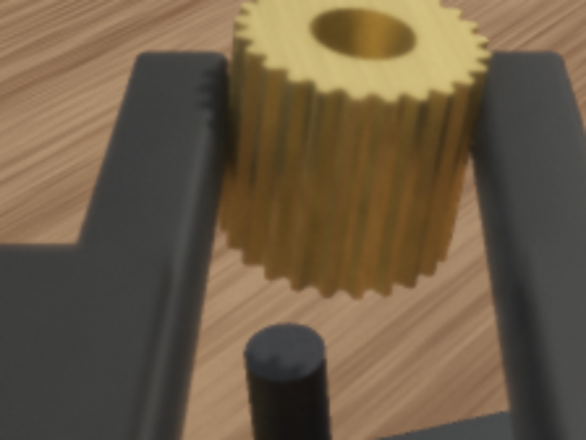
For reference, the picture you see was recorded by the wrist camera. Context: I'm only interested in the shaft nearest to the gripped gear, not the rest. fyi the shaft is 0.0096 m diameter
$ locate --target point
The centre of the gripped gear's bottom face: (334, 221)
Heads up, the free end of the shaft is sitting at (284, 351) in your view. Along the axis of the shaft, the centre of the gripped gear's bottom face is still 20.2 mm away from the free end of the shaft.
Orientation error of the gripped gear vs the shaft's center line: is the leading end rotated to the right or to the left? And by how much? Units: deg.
10° left
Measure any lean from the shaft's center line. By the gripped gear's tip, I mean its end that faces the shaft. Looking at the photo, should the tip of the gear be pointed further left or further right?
It should be pointed further right.
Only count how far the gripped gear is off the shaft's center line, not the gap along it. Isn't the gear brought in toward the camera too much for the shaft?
Yes
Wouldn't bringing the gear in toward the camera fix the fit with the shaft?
No
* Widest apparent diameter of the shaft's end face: 82 px
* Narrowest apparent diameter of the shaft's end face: 58 px
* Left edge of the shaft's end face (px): (243, 354)
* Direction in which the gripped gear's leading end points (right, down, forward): [-0.13, 0.87, 0.48]
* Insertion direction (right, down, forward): [0.04, 0.86, 0.51]
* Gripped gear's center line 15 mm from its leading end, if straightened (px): (327, 104)
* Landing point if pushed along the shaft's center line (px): (343, 360)
